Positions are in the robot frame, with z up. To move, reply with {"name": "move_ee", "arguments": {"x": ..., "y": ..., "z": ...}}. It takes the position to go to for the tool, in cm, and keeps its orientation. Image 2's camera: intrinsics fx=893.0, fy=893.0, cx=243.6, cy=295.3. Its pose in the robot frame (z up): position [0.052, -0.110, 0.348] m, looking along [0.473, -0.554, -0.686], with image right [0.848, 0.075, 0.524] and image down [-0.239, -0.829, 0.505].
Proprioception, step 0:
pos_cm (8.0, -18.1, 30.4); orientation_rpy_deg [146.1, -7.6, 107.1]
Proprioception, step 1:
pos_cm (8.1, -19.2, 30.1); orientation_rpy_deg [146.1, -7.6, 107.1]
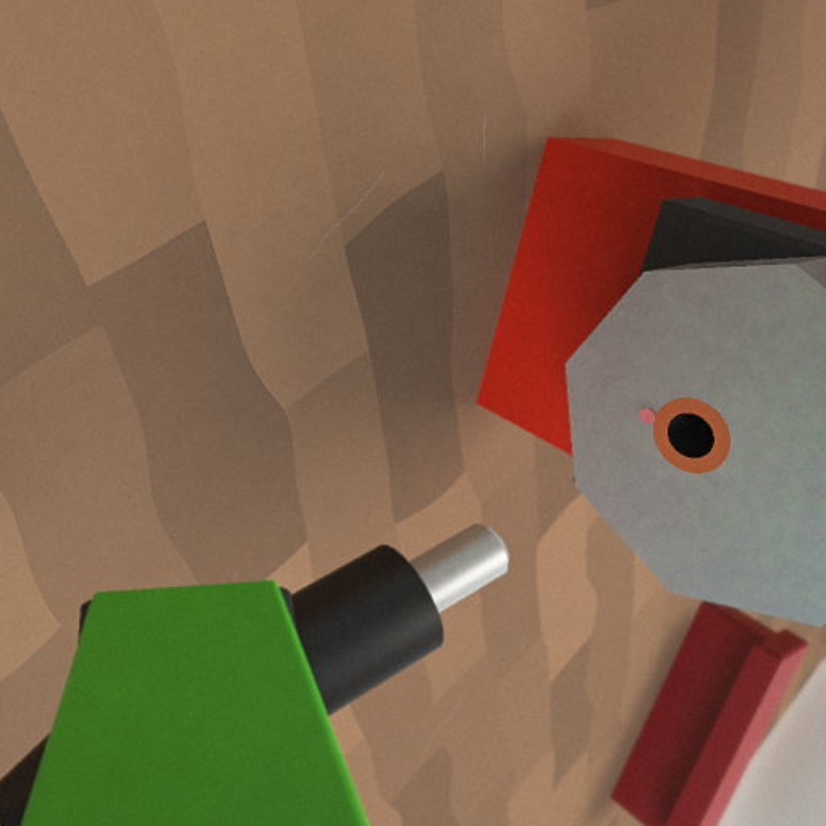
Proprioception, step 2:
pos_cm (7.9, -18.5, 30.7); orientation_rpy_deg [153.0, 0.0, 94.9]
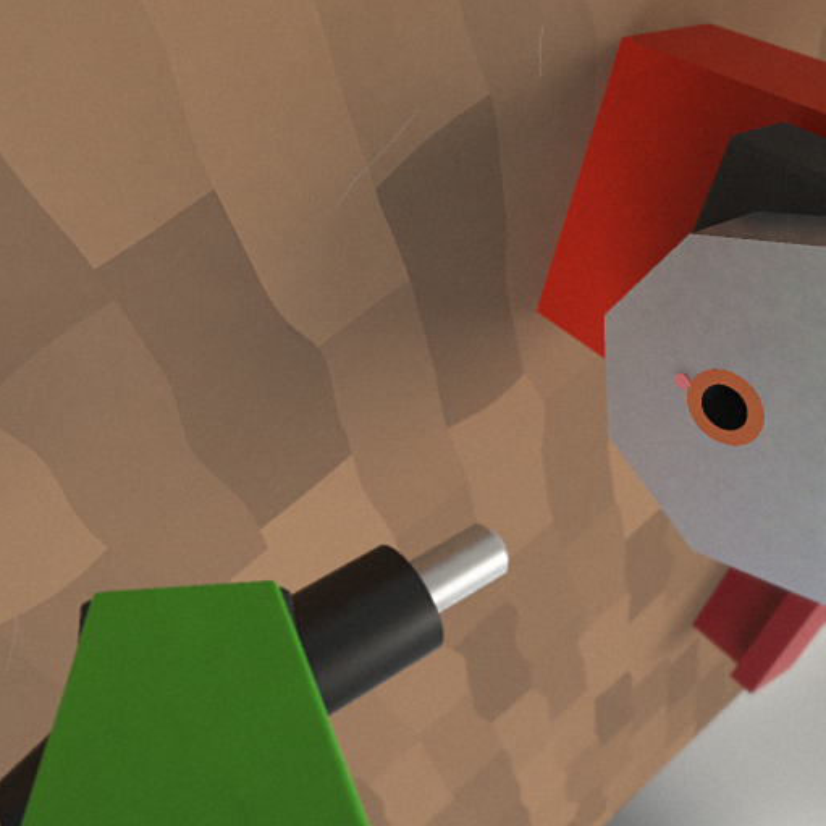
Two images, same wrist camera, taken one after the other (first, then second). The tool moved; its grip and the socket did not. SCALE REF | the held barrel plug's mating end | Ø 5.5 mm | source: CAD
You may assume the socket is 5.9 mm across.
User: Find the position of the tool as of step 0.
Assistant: (8.0, -18.1, 30.4)
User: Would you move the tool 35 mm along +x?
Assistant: {"name": "move_ee", "arguments": {"x": 11.4, "y": -18.5, "z": 30.7}}
